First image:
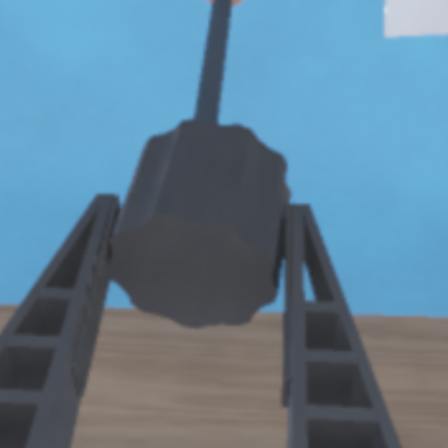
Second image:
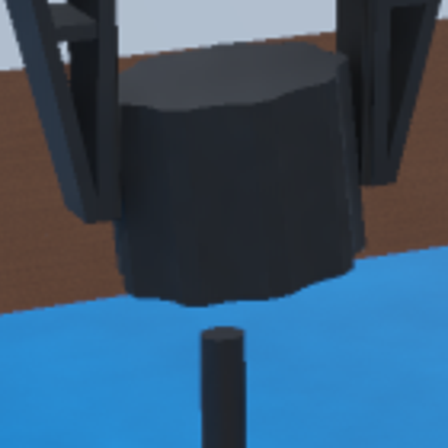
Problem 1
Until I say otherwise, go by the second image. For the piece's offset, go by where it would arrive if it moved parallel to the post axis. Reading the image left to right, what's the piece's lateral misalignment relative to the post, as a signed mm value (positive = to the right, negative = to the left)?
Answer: +2.5 mm
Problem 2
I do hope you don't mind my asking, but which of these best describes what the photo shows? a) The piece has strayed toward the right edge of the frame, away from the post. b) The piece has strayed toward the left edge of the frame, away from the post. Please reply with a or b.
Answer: a
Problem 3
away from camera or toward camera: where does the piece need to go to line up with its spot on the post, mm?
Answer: toward camera, 3.7 mm
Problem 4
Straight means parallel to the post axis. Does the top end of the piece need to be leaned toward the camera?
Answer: No
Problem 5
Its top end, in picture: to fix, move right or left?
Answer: right
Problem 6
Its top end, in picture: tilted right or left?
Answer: left
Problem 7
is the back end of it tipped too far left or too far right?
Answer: left
